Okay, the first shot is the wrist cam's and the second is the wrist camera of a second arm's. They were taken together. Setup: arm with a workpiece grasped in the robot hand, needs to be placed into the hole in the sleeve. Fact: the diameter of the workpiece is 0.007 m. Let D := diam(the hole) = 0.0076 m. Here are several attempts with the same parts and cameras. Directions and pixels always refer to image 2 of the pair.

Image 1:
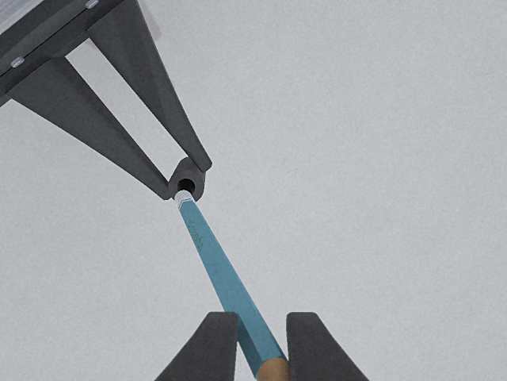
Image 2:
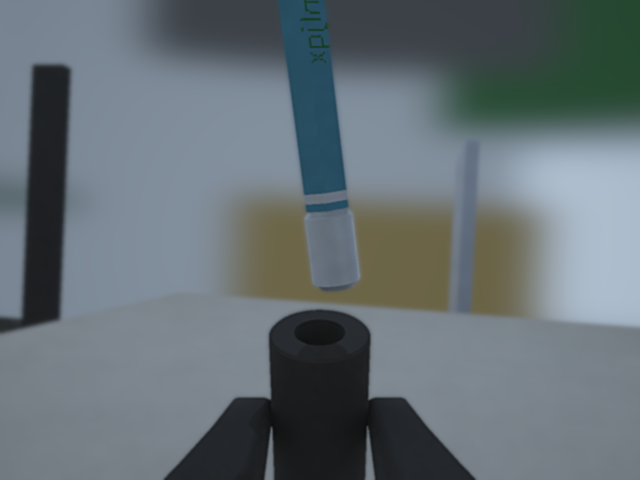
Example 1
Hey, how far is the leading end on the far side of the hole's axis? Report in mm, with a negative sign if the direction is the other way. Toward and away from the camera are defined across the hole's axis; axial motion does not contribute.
1.9

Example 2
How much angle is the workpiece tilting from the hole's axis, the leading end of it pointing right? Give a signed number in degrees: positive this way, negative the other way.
7

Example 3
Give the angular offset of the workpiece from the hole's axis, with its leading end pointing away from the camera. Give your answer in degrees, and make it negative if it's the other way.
-11

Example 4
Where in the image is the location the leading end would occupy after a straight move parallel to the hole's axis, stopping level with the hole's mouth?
(336, 325)

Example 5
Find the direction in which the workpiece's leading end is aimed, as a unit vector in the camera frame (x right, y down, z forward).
[0.13, 0.98, 0.16]

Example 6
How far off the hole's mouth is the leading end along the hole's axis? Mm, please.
6.5 mm

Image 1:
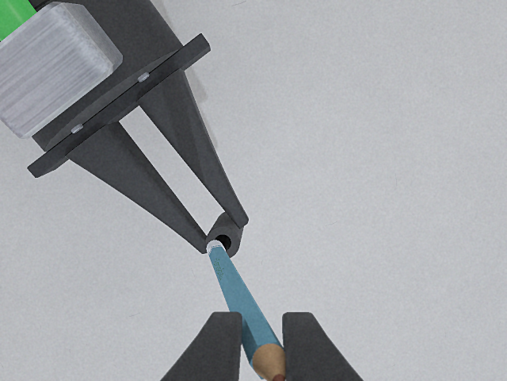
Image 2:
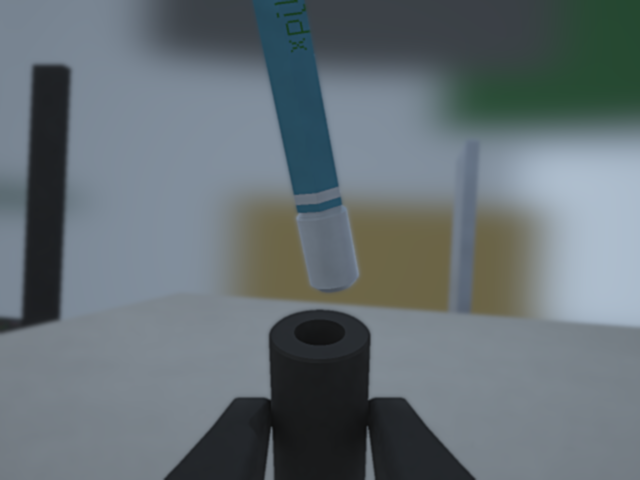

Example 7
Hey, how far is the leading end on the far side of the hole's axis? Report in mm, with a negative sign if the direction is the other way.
-1.3

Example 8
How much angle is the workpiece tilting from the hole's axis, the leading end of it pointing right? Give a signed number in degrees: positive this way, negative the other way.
11

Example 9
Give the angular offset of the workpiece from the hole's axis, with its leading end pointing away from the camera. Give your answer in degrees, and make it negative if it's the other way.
-4

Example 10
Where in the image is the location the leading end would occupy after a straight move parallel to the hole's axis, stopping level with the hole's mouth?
(335, 336)

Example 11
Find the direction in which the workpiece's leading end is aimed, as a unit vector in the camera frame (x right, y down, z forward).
[0.19, 0.94, 0.27]

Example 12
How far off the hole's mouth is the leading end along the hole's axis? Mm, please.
8.2 mm

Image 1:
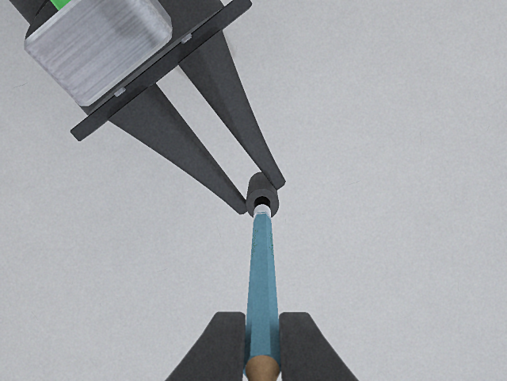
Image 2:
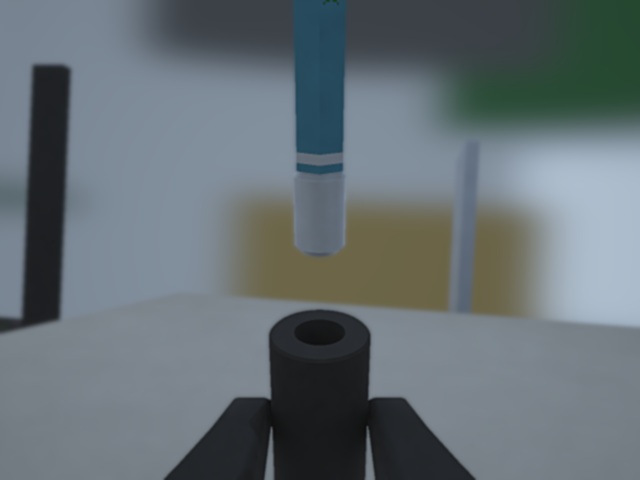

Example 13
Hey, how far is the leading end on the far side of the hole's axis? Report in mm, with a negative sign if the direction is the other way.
0.0

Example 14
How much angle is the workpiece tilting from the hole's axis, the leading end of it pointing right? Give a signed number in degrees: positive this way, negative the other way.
0

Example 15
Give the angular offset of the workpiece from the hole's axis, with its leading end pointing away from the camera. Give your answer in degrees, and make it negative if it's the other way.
0

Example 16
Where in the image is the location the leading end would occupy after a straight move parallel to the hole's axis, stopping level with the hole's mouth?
(319, 331)

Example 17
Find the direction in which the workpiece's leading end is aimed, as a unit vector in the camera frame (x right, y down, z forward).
[0.00, 0.94, 0.35]

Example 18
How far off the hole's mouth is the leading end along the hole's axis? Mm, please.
13.0 mm

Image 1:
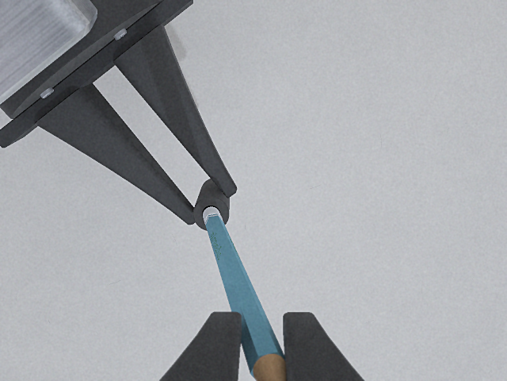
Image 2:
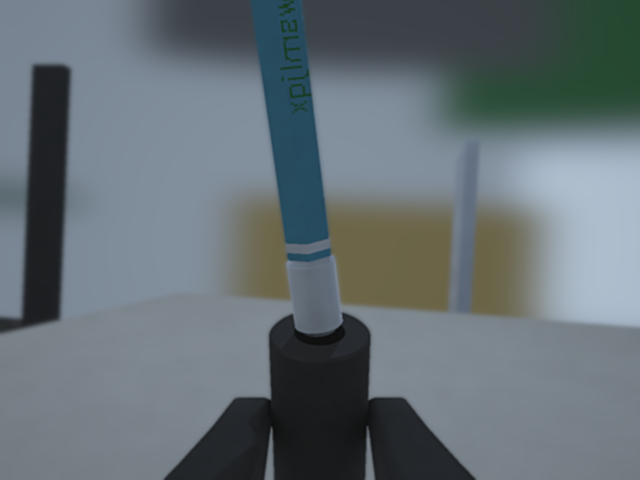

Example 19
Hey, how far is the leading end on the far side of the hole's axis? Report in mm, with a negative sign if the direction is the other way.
0.0

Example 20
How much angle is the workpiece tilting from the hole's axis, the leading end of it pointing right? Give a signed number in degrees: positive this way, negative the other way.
7

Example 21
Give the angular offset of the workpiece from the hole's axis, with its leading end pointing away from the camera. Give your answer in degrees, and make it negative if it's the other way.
-5

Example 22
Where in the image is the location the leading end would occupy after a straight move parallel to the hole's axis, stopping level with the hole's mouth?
(319, 332)

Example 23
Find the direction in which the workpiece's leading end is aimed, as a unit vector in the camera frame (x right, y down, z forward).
[0.12, 0.96, 0.27]

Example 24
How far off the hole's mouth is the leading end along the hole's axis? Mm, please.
0.5 mm
